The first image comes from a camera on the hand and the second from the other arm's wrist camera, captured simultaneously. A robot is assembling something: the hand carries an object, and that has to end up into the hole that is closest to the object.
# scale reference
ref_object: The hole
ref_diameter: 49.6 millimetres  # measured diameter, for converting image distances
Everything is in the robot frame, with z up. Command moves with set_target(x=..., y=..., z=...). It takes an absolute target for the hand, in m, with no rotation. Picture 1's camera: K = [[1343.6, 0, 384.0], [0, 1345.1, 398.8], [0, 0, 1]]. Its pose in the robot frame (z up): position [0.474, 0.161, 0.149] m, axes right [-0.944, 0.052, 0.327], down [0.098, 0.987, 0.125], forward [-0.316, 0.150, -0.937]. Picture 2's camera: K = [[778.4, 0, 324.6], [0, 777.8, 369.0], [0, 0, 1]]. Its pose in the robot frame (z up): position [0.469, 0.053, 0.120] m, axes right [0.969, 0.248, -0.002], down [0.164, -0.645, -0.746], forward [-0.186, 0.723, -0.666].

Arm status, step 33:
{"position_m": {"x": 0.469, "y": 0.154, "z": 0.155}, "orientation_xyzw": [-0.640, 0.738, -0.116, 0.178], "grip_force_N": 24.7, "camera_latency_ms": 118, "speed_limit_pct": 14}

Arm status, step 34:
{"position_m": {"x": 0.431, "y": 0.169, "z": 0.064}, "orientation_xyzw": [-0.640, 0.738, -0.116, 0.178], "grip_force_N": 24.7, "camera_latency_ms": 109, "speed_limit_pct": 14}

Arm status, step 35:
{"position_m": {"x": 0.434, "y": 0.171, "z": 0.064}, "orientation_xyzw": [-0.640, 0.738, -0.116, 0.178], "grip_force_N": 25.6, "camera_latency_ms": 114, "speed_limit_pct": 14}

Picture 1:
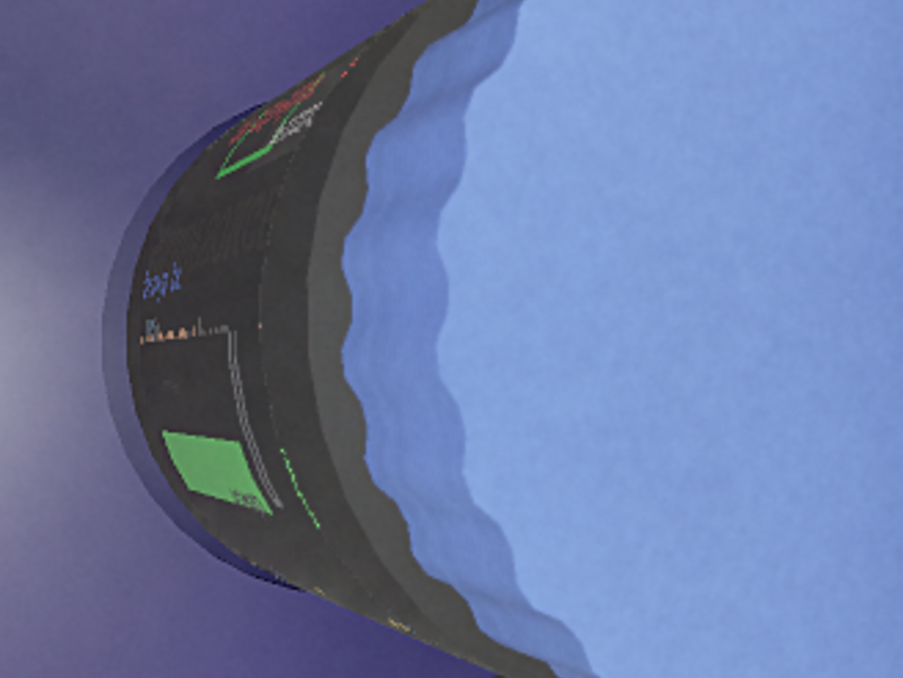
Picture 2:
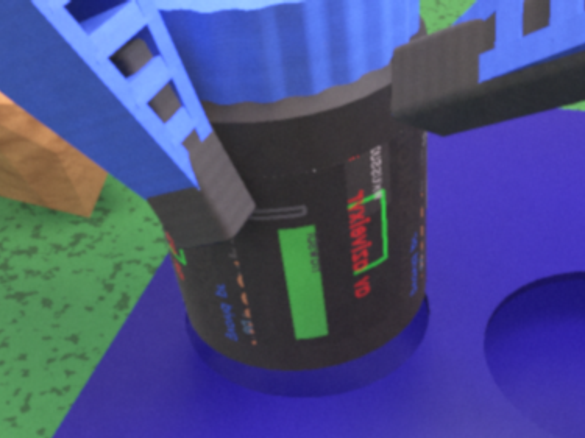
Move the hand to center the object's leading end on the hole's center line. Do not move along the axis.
set_target(x=0.434, y=0.171, z=0.064)

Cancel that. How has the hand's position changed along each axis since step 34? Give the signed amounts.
{"x": 0.003, "y": 0.002, "z": 0.000}

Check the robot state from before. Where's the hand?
{"x": 0.434, "y": 0.171, "z": 0.064}
